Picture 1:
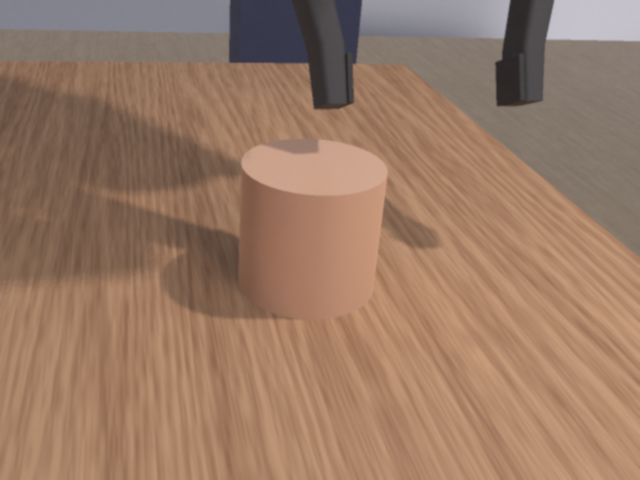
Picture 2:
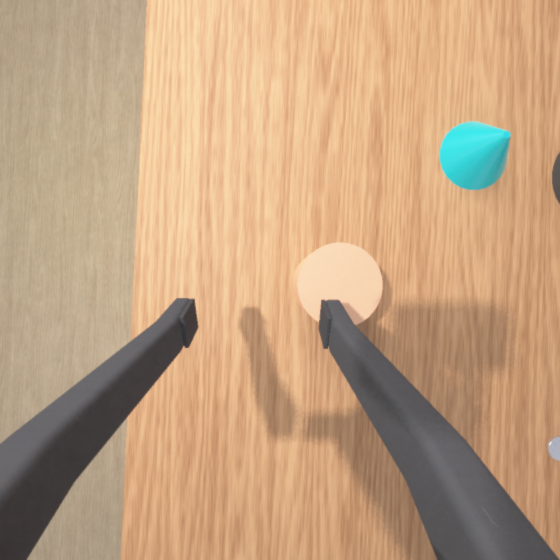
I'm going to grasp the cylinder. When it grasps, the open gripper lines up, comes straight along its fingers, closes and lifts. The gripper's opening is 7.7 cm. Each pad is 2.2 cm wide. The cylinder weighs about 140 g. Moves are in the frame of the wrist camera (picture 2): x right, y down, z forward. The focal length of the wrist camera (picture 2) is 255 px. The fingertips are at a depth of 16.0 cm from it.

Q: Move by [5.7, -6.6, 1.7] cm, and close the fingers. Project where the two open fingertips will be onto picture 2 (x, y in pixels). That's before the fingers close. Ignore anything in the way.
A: [287, 214] and [398, 216]

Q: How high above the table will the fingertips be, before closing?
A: 6.0 cm

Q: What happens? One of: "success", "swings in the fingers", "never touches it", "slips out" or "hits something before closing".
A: never touches it

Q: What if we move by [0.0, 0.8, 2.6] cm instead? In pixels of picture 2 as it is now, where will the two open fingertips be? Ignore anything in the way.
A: [208, 318] and [314, 319]
